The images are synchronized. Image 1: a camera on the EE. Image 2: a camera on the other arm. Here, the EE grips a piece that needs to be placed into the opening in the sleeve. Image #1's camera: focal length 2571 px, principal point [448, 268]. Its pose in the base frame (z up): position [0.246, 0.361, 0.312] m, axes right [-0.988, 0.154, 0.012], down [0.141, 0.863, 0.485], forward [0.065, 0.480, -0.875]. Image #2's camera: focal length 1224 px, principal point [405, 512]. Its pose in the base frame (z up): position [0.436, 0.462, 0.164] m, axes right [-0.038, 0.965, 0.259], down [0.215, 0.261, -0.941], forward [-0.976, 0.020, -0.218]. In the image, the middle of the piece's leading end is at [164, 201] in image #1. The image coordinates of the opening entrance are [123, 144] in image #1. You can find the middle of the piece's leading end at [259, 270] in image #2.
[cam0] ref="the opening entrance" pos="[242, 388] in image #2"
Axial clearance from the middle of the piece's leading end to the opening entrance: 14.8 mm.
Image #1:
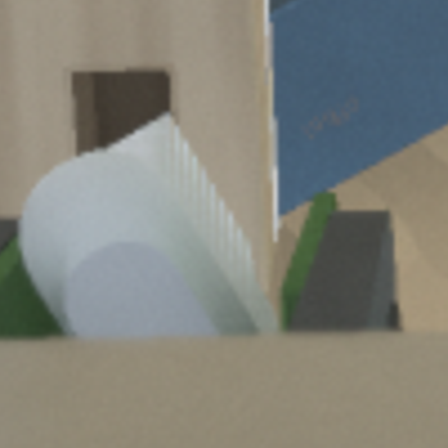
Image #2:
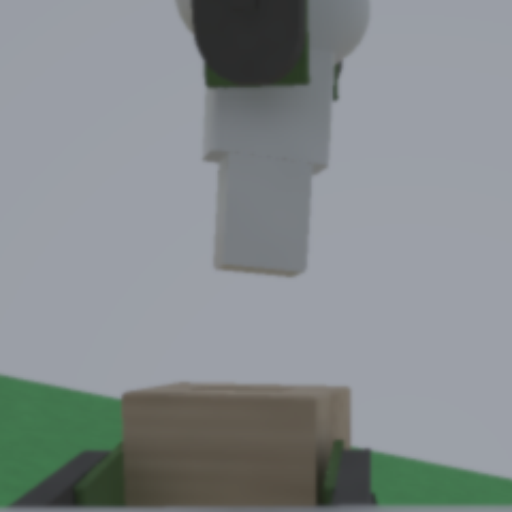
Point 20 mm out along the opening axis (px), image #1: [94, 203]
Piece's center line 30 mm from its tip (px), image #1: [176, 330]
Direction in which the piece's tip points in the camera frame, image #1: [-0.13, -0.27, 0.95]
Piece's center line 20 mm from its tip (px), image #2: [267, 112]
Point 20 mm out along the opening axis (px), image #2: [240, 227]
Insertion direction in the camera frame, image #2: [-0.01, 0.99, 0.17]
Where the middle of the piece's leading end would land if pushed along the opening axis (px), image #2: [260, 386]
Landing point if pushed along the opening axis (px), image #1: [181, 157]
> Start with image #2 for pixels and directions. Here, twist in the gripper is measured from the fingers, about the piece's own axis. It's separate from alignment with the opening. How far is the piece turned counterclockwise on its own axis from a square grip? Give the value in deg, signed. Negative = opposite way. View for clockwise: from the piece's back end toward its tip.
+28
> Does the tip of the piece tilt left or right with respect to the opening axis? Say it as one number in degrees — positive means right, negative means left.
-3
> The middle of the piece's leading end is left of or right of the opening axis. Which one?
Right
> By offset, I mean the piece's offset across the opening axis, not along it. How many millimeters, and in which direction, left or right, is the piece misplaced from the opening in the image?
2.3 mm, right
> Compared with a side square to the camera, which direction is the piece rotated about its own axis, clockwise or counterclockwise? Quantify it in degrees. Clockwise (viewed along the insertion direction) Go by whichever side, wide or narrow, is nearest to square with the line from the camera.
Counterclockwise, 12 degrees
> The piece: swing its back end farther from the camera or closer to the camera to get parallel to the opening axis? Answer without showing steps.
Closer
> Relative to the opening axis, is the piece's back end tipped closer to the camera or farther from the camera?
Farther
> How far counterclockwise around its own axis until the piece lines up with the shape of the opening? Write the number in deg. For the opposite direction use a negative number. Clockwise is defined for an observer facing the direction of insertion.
-28
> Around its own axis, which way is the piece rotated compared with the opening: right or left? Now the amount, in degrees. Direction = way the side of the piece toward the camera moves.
Right, 28 degrees
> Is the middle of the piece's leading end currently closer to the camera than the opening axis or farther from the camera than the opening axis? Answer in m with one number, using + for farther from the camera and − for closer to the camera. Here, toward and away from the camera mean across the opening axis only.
+0.0037
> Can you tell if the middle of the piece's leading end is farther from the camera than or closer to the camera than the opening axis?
Farther
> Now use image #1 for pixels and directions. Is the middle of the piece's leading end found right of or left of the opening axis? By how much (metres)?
Right, 0.0043 m
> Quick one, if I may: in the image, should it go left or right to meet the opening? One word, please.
left
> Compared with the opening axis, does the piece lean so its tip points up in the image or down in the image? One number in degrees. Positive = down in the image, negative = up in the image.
-2
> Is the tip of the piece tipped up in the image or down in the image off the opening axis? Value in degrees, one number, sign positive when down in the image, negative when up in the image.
-2
